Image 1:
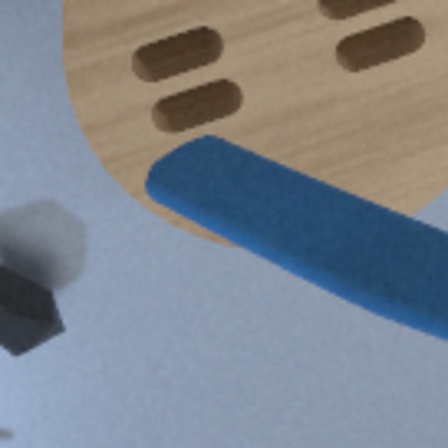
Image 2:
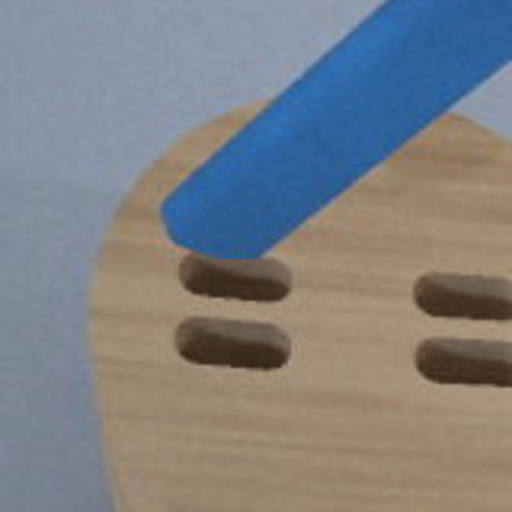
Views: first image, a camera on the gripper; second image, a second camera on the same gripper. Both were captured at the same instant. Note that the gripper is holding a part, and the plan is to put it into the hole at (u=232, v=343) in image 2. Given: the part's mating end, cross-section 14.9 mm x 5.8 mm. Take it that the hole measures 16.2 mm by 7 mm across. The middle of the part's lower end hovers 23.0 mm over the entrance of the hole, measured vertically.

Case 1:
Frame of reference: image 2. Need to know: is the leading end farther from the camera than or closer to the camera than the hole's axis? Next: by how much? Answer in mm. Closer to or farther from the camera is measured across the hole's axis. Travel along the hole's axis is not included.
Farther, 3 mm
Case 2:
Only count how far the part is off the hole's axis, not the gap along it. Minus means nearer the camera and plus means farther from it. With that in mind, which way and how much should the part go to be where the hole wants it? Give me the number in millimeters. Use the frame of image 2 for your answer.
-3 mm
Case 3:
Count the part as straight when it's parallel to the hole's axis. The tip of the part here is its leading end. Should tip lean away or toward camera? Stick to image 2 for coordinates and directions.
away
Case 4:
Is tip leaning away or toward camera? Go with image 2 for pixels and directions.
toward
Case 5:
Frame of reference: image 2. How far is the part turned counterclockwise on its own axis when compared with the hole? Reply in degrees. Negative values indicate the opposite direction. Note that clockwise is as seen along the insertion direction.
3
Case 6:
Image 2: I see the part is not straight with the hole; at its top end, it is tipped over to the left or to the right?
It is tipped to the right.
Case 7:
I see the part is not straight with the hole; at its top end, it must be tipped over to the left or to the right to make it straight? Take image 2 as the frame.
It must be tipped to the left.
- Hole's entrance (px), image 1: (197, 106)
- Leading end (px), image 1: (172, 162)
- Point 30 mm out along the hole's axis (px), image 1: (215, 189)
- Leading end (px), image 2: (198, 240)
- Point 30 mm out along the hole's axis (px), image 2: (241, 240)
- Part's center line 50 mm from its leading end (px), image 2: (432, 45)
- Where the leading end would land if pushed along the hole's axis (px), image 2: (196, 319)
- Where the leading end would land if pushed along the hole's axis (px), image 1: (162, 100)
